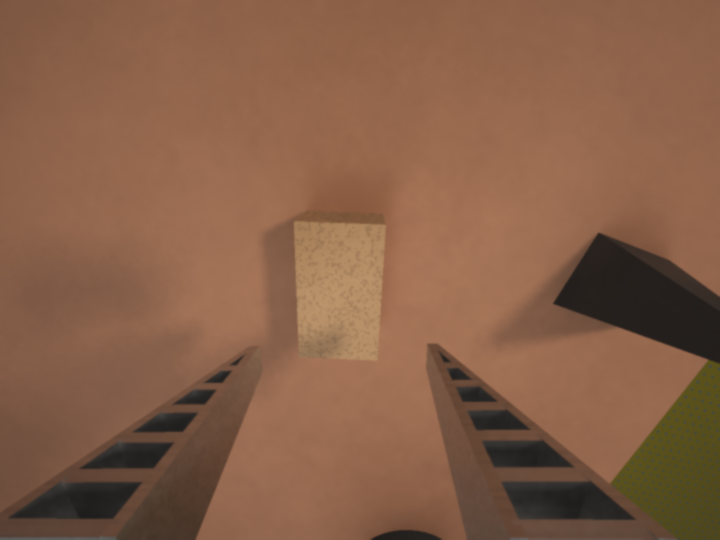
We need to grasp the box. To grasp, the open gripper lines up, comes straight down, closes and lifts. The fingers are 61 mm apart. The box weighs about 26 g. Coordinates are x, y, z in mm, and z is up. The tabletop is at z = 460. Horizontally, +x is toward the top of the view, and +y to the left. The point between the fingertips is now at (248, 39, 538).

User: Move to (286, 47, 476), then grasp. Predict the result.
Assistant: It's held firmly, and lifts cleanly.

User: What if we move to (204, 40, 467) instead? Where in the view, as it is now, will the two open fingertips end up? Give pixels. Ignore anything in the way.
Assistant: (303, 349) and (399, 347)

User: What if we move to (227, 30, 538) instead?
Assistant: (288, 403) and (444, 401)
